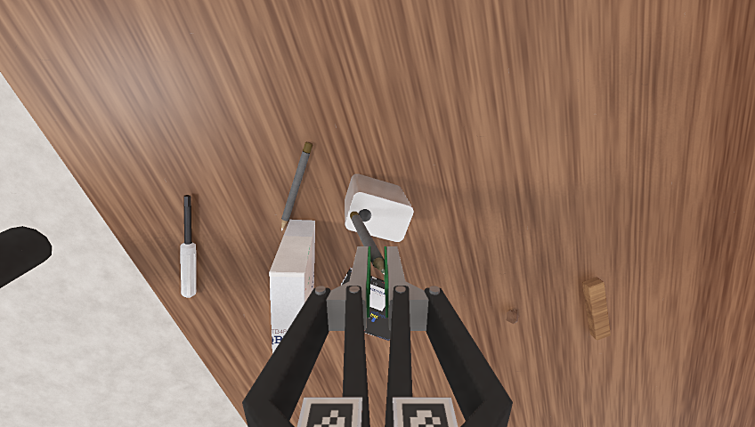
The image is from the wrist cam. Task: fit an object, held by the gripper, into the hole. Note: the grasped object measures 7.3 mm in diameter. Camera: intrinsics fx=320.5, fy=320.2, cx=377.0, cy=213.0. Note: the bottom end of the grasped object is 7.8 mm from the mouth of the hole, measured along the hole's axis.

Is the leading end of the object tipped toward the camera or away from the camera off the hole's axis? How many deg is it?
away, 1°

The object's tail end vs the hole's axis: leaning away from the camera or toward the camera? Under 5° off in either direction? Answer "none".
none

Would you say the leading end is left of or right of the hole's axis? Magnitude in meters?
left, 0.0086 m

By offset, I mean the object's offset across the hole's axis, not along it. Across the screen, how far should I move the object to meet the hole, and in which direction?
8.6 mm to the right

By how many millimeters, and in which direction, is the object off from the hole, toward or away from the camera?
4.9 mm toward the camera

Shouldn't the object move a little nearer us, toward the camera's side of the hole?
No

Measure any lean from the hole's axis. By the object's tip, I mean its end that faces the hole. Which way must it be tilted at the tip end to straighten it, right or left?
right

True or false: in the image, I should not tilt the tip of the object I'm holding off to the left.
True
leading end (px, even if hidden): (353,214)
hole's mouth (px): (364,215)
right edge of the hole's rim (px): (371,214)
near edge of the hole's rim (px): (363,209)
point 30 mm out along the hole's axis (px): (367,230)
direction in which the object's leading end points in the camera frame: [-0.24, -0.33, 0.91]
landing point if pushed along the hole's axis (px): (353,211)
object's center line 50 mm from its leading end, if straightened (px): (356,243)
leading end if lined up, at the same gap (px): (365,219)
